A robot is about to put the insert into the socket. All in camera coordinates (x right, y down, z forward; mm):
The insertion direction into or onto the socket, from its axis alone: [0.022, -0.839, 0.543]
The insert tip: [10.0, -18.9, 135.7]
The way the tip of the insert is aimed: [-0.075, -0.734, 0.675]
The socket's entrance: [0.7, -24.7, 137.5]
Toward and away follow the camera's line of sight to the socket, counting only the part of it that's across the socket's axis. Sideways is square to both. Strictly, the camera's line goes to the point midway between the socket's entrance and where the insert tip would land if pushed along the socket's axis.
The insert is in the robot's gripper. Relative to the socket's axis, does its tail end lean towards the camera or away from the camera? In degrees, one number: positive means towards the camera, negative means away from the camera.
10
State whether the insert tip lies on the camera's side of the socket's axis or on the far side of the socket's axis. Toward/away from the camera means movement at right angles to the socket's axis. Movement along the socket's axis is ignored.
far side
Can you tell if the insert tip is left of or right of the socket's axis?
right
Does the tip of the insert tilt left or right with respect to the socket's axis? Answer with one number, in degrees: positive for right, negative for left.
-6
